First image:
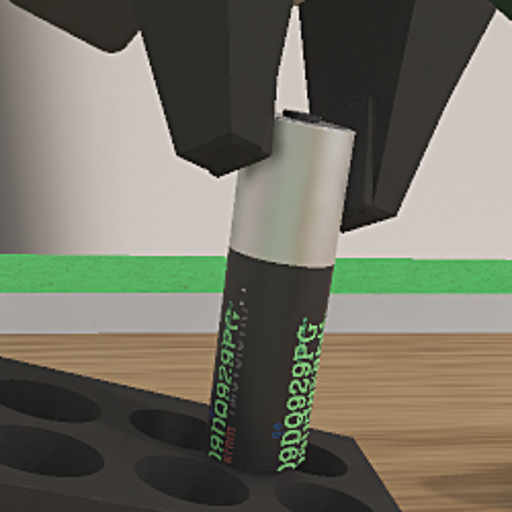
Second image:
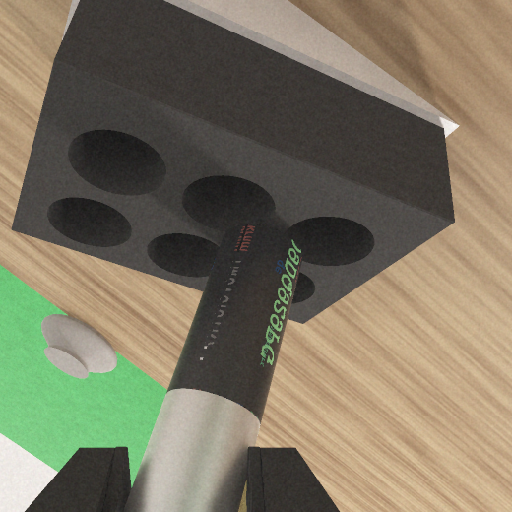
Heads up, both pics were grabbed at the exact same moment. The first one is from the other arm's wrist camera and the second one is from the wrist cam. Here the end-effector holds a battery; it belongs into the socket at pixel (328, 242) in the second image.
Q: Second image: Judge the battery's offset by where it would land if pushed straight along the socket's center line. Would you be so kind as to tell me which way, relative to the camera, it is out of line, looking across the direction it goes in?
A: Away from the camera

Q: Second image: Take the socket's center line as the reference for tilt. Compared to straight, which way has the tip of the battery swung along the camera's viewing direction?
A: Away from the camera
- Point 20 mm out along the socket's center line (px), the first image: (328, 375)

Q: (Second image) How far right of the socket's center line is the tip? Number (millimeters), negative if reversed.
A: -16

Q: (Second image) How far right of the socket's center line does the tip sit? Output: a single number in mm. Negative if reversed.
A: -16
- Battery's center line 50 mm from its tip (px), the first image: (286, 222)
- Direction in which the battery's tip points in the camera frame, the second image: [0.29, -0.76, 0.58]
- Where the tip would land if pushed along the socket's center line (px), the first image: (252, 460)
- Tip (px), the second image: (262, 249)
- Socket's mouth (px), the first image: (301, 455)
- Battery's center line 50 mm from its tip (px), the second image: (203, 440)
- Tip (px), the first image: (254, 453)
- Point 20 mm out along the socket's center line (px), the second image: (326, 315)
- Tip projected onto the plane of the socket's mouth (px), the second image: (262, 244)

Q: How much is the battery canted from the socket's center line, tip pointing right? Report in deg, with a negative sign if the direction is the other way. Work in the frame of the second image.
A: 9

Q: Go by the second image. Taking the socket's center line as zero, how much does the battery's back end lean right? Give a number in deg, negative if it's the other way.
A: -9

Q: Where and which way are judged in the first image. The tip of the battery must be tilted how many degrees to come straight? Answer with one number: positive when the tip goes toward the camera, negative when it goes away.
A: +4°

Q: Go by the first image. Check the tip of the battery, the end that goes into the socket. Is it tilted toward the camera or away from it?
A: Away from it
